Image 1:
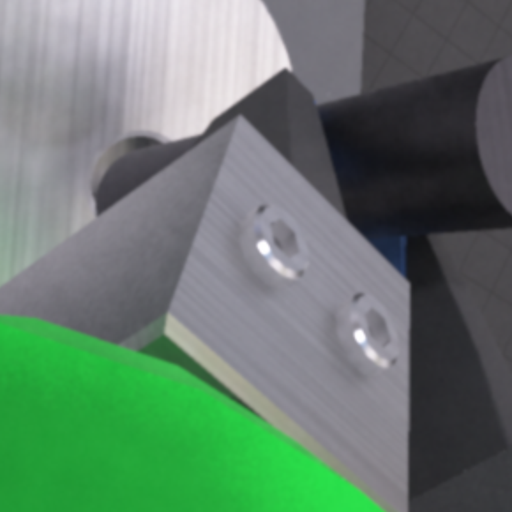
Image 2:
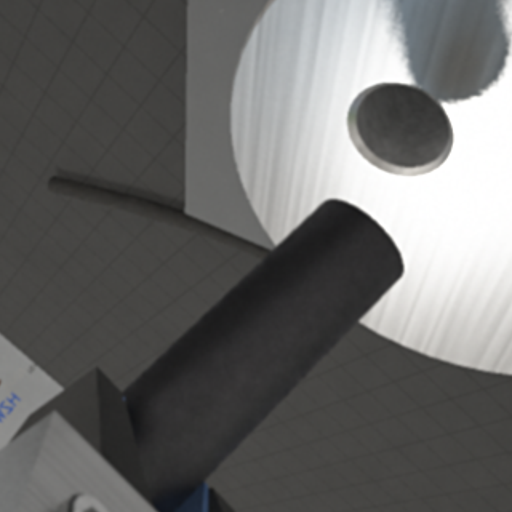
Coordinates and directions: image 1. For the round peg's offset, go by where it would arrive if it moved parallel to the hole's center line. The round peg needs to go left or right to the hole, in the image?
Right
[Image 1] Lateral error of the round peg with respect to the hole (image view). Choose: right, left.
Left
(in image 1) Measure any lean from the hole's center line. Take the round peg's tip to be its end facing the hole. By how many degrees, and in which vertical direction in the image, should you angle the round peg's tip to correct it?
13° up
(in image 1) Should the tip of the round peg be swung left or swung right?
It should be swung right.
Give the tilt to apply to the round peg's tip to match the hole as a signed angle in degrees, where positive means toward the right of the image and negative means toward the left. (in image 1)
+16°
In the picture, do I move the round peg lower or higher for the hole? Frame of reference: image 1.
Move it lower in the picture.
